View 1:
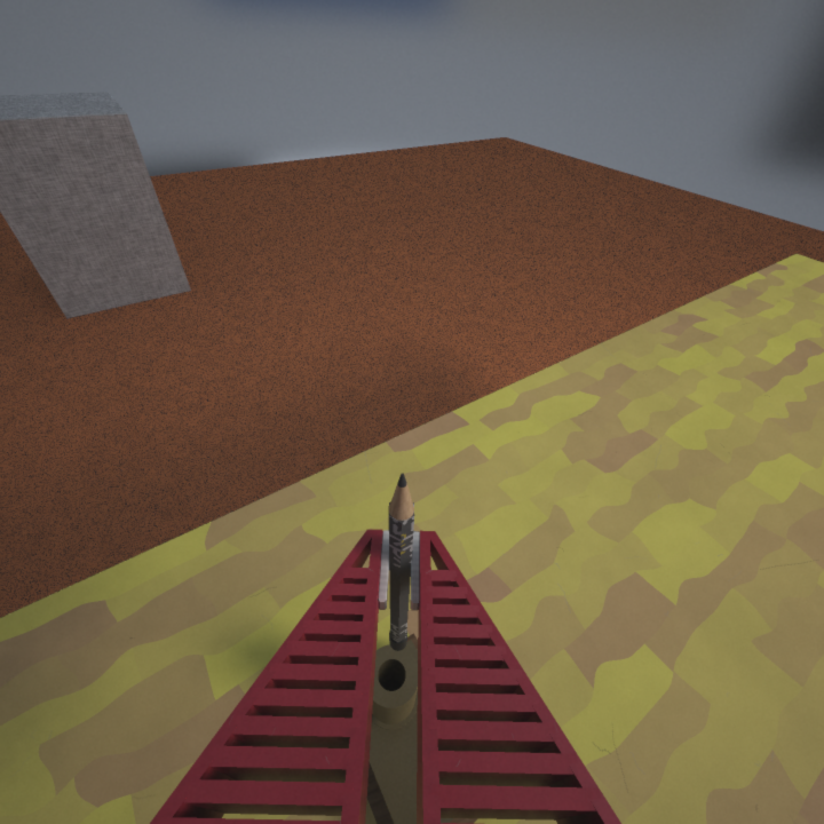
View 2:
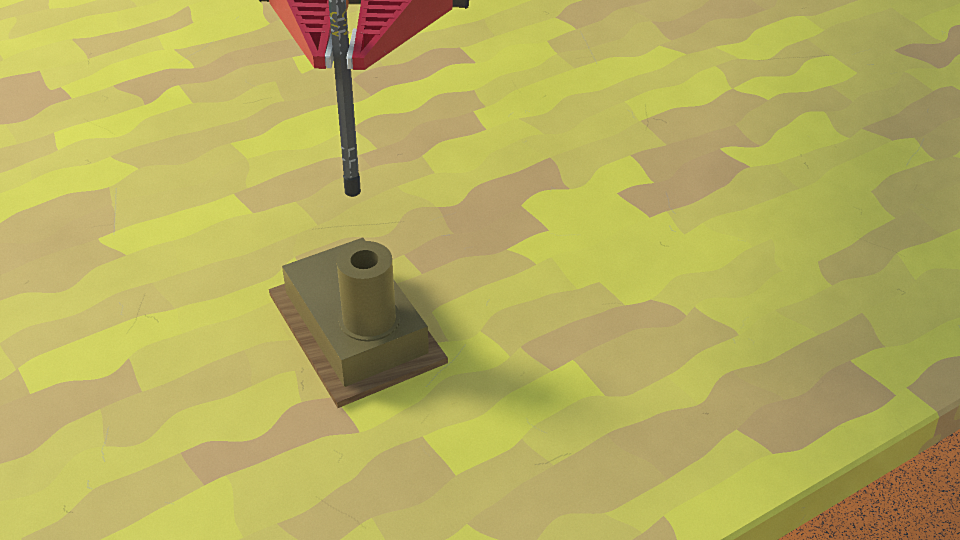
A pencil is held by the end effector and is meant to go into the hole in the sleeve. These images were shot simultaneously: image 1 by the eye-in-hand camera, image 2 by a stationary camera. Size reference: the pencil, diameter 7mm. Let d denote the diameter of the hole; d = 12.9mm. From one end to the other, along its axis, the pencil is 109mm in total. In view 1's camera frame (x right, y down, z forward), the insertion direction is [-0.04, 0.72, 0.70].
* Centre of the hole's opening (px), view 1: [391, 674]
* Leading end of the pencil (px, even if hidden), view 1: [398, 641]
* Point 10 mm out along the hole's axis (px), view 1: [391, 668]
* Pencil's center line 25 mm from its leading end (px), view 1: [398, 618]
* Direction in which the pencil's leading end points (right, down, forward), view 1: [-0.03, 0.72, 0.70]
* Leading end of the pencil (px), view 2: [352, 193]
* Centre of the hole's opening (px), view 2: [364, 259]
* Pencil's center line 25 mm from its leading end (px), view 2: [349, 146]
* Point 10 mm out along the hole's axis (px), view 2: [363, 243]
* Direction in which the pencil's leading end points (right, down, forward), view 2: [-0.01, 0.73, 0.69]
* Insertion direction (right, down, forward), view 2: [-0.01, 0.73, 0.69]
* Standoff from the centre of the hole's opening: 4.0 cm
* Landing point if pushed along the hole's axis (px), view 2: [359, 261]
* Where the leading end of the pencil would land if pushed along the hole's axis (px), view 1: [396, 670]

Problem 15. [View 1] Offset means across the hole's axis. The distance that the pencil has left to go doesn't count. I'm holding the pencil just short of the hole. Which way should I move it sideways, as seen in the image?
Left.

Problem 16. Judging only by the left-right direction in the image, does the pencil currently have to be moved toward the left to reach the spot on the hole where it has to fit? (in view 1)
Yes

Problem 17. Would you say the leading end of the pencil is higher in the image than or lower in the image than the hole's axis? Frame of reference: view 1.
Higher

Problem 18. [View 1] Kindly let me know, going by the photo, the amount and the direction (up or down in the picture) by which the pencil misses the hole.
Up, 2 mm

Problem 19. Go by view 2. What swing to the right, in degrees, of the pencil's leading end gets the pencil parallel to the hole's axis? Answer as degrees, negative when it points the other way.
0

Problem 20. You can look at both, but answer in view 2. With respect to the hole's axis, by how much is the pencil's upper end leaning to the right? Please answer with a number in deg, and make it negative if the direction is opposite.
0
